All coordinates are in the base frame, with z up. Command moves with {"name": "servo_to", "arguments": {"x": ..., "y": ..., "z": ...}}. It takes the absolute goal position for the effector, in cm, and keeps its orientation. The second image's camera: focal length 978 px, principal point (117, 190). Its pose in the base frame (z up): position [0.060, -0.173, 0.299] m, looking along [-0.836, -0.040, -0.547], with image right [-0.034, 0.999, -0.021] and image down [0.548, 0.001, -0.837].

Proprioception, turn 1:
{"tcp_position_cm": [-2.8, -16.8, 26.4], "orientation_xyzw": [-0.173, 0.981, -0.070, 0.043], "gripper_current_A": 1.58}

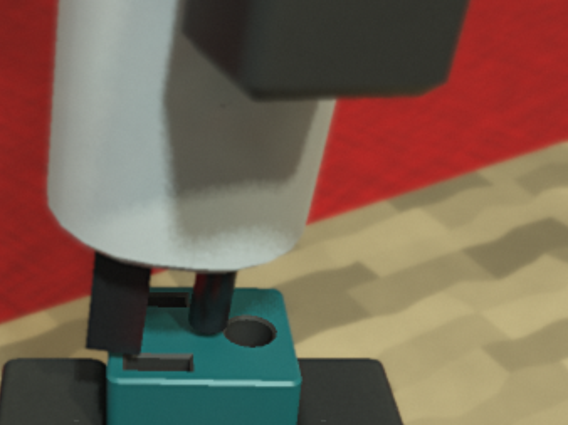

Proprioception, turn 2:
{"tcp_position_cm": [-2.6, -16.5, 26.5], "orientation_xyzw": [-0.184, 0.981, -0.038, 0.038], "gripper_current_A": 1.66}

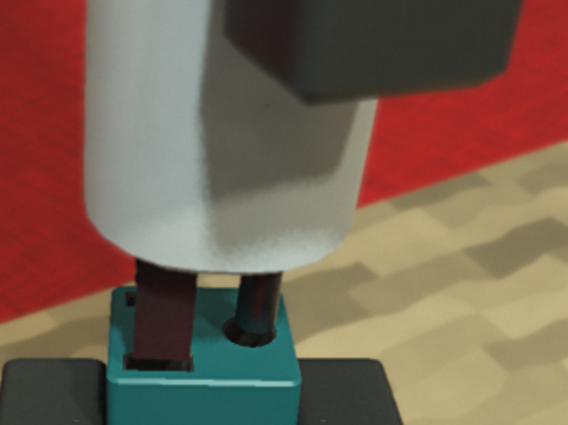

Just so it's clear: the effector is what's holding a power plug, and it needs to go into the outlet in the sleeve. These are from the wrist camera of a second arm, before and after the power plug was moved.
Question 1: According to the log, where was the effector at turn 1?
[-2.8, -16.8, 26.4]
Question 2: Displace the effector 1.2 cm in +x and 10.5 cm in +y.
{"name": "servo_to", "arguments": {"x": -1.4, "y": -6.0, "z": 26.5}}
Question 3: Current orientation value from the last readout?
[-0.184, 0.981, -0.038, 0.038]
